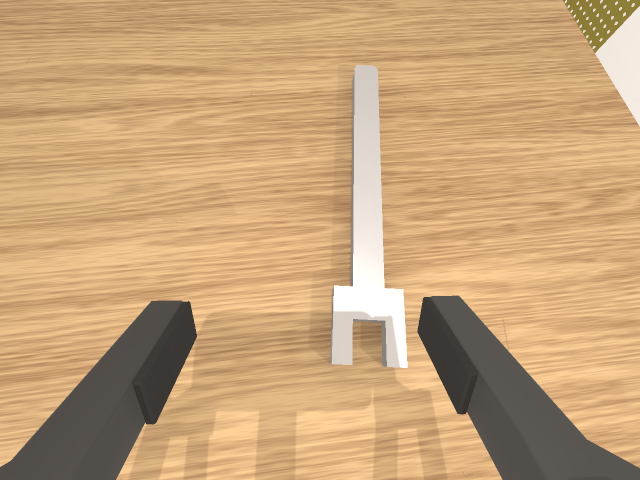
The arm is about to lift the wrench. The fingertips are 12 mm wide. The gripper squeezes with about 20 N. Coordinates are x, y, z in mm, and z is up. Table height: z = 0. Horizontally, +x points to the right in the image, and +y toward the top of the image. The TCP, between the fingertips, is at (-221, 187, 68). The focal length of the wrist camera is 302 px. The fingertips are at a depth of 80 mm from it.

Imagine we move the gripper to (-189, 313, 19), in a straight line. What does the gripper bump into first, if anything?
Nothing

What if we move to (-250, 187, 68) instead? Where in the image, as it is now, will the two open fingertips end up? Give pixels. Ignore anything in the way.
(83, 318) and (313, 313)

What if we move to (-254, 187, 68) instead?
(69, 318) and (301, 313)
